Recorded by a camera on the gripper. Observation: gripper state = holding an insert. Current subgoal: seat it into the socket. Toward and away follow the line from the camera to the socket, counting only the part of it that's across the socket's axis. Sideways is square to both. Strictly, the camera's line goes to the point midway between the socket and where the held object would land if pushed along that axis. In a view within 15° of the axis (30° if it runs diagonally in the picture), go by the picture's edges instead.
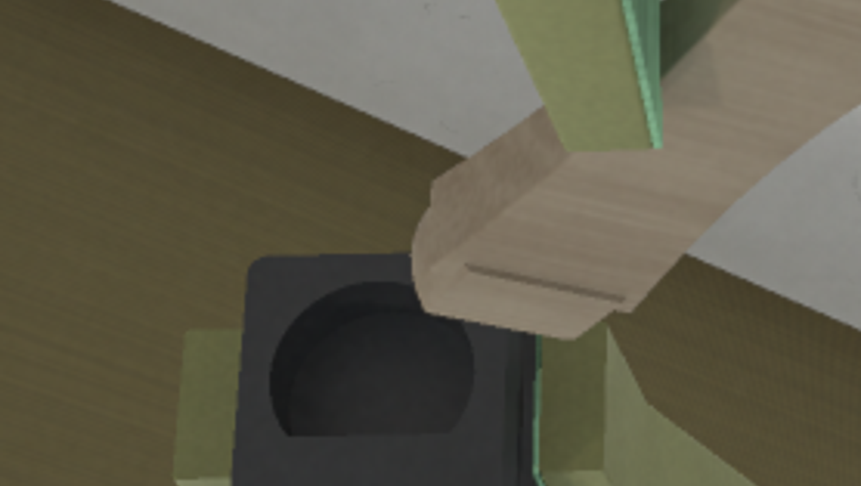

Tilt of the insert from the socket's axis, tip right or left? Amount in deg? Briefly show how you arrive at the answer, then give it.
Tip at (498, 277)
50 mm back along its center line: (758, 54)
If it were straight, that would be at (391, 6)
The difference has a component of 315.1 px right
At about 12.89 px/mm, that's 315.1 / 12.89 = 24.4 mm
Its tail end leans asin(24.4 / 50) = 29° that way, so its tip points left
=> 29 degrees left
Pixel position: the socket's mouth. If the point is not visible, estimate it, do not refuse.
(372, 375)
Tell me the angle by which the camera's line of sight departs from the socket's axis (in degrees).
25
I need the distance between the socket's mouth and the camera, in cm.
24.6 cm
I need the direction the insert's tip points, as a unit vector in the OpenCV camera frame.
[-0.53, 0.29, 0.80]
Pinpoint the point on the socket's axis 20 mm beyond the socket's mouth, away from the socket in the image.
(327, 296)
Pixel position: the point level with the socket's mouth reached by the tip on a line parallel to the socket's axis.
(527, 349)
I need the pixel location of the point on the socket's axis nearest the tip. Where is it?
(331, 304)
